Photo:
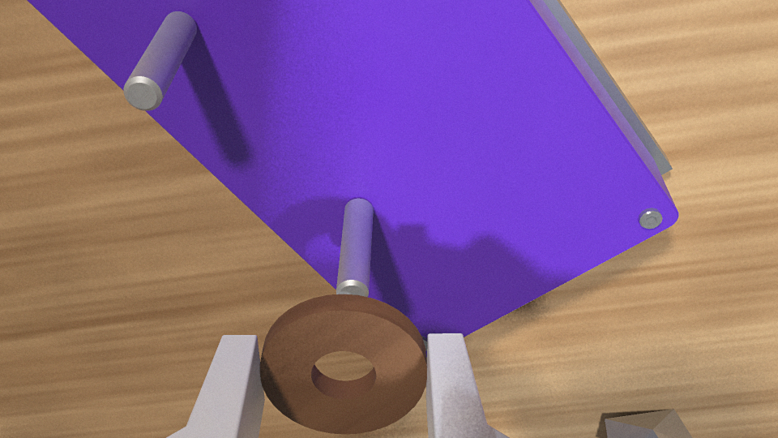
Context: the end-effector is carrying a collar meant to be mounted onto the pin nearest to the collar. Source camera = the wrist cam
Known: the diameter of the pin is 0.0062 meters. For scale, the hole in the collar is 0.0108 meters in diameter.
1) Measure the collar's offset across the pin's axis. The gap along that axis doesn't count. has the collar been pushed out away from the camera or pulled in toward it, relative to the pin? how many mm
pulled in toward the camera, 1 mm
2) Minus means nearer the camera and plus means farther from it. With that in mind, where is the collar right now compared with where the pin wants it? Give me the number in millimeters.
-1 mm
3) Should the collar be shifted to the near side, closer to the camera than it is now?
No
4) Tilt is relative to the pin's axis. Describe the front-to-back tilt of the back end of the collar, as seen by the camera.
Leaning toward the camera
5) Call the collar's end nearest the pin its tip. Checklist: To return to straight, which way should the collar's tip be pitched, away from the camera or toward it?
The tip should be pitched 3.1° toward the camera.
